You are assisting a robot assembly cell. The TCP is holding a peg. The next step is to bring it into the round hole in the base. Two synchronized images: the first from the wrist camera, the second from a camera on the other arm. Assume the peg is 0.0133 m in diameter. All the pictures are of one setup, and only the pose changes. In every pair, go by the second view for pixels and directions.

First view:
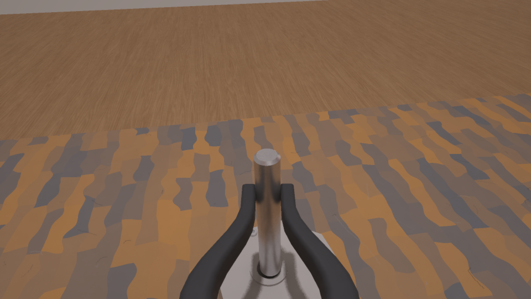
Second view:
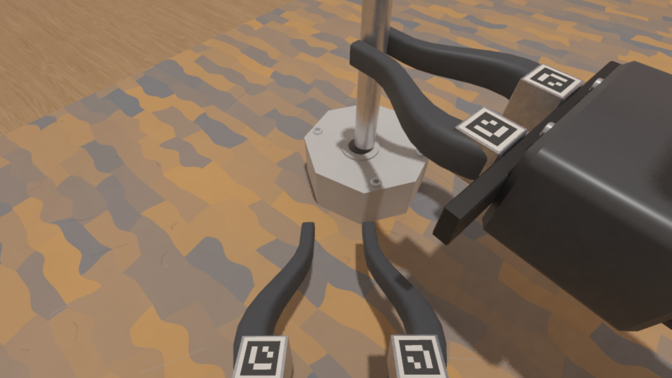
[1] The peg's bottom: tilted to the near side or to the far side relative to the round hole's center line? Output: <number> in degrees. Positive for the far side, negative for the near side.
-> 1
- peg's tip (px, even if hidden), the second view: [364, 143]

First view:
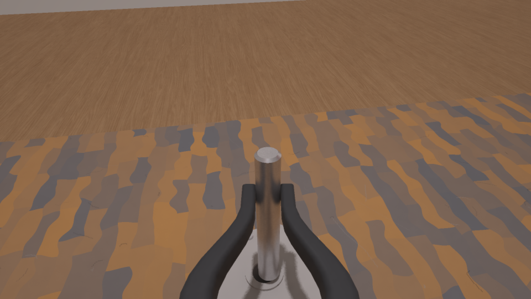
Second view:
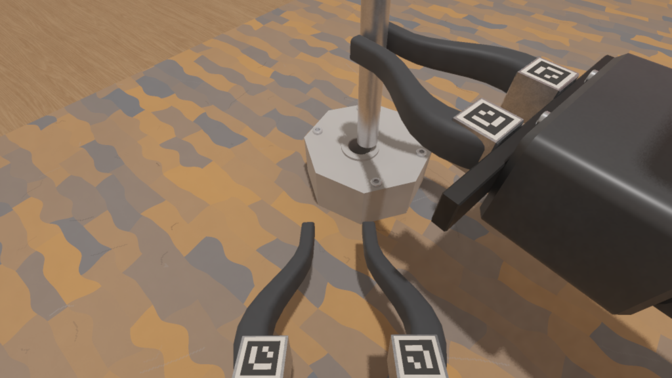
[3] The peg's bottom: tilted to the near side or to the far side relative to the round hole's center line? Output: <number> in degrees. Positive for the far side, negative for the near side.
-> -2
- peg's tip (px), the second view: [367, 142]

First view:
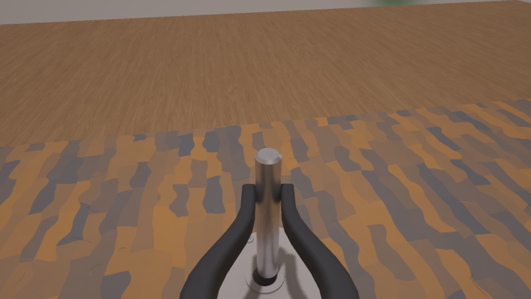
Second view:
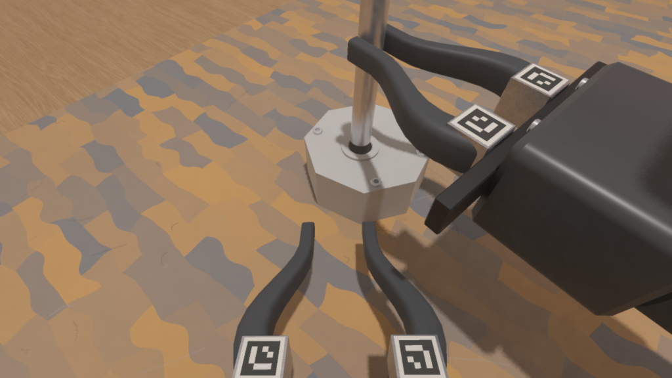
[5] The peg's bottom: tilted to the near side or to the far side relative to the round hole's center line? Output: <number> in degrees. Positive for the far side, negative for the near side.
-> 0
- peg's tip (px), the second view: [360, 140]

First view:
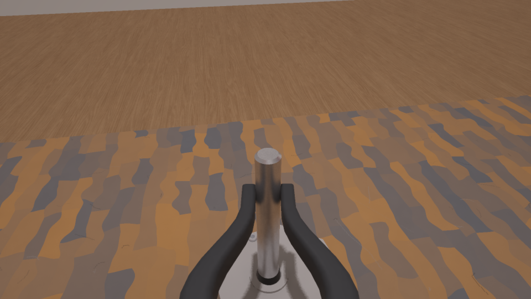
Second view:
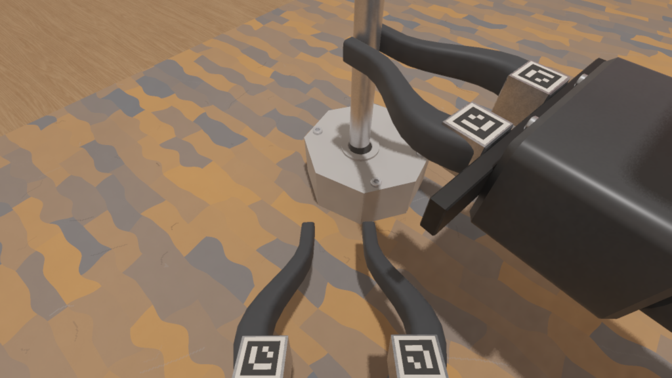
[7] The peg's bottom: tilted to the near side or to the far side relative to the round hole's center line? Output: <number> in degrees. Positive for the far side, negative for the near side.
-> 0
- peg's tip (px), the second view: [359, 142]
